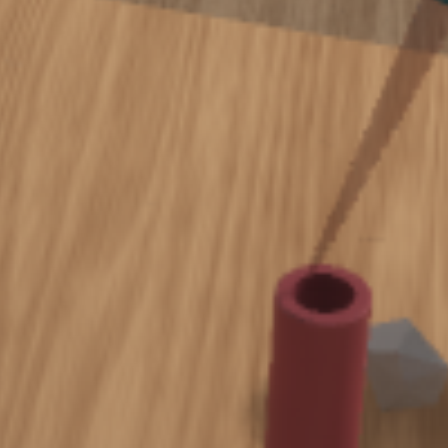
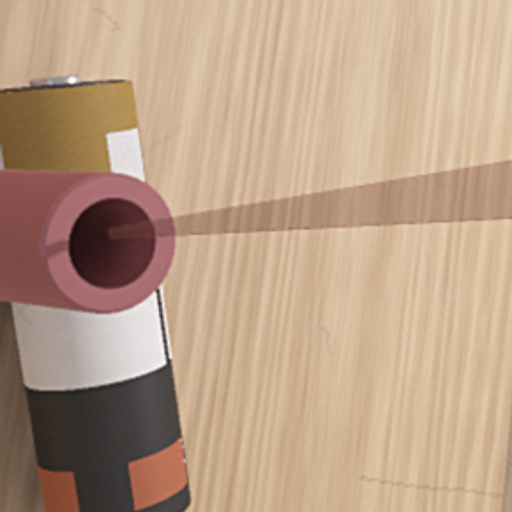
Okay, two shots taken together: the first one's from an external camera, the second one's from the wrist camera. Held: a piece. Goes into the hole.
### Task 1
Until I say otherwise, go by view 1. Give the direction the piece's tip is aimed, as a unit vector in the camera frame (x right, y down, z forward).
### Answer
[-0.38, 0.81, 0.45]
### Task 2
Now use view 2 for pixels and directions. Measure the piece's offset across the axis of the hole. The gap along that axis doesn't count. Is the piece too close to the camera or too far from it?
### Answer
Too close
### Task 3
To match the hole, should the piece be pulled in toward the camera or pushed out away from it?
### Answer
Pushed out
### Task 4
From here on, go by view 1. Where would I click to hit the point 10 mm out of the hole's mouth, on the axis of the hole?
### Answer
(327, 240)
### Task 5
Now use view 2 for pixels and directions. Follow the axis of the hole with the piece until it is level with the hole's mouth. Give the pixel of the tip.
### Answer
(95, 231)
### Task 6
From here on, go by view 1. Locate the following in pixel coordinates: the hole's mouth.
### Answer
(323, 293)
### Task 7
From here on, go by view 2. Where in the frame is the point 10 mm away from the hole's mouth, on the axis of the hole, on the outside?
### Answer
(170, 248)
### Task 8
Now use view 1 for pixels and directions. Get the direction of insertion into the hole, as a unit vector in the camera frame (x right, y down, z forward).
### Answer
[-0.04, 0.78, 0.62]
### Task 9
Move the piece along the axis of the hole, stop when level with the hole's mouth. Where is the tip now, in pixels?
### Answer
(309, 287)
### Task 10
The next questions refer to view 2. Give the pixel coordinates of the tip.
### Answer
(112, 233)
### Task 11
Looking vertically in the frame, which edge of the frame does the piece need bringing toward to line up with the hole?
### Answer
The bottom edge
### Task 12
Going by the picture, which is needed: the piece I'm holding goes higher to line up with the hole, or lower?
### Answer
lower
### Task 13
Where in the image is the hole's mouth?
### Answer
(113, 243)
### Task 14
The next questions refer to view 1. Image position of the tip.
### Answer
(310, 271)
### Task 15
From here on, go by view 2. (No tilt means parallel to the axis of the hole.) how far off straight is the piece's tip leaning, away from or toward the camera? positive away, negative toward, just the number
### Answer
-19.9°
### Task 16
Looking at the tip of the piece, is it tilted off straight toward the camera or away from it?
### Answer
Toward
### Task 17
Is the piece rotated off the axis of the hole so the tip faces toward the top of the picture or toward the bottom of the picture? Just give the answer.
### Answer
Down
